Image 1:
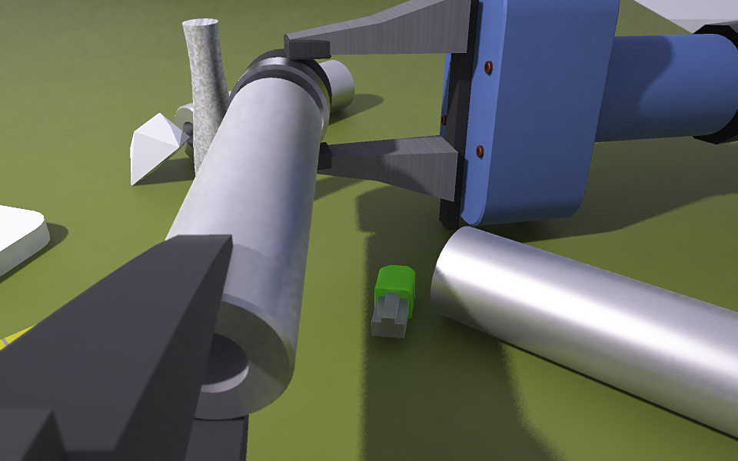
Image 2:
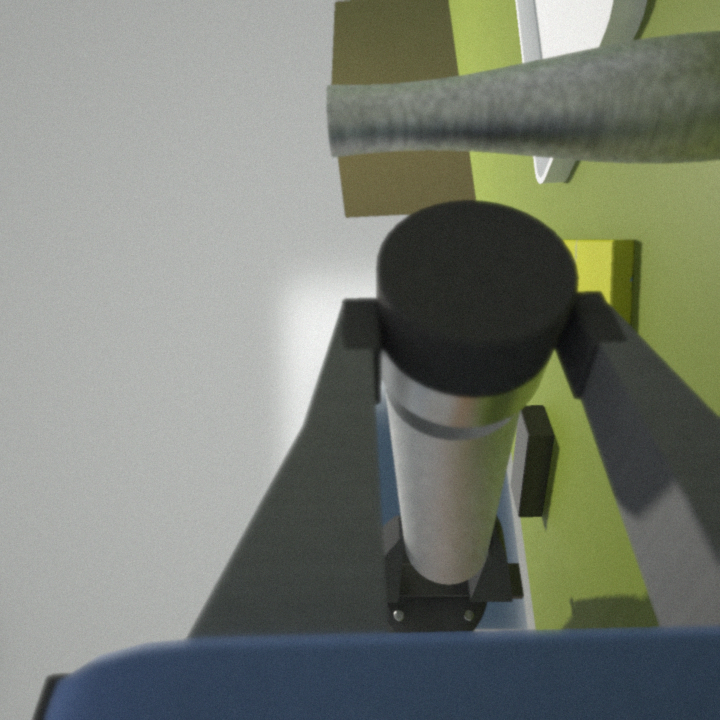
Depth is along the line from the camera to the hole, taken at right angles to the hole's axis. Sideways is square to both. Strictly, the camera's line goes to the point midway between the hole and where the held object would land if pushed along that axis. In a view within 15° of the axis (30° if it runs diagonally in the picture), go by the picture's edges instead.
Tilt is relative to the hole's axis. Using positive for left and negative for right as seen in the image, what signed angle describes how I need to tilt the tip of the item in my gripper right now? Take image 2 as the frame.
-5°

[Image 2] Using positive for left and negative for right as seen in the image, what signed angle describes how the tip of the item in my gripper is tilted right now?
5°

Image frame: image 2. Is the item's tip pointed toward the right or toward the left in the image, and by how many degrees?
Toward the left, 5°
